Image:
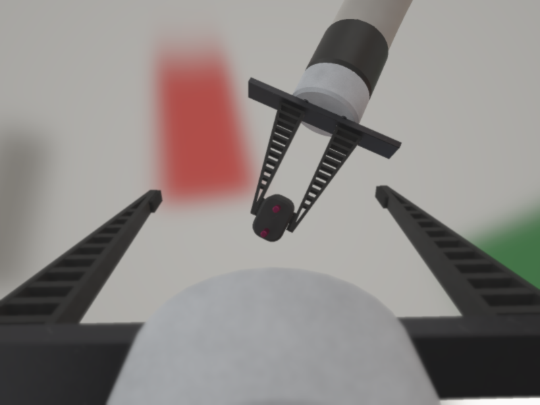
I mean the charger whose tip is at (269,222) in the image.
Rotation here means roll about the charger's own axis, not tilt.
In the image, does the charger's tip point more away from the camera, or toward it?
Toward
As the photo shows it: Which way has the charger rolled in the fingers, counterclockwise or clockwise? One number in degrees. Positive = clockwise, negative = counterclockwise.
1
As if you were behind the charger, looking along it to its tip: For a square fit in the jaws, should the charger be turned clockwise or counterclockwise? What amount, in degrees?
Clockwise, 1 degree
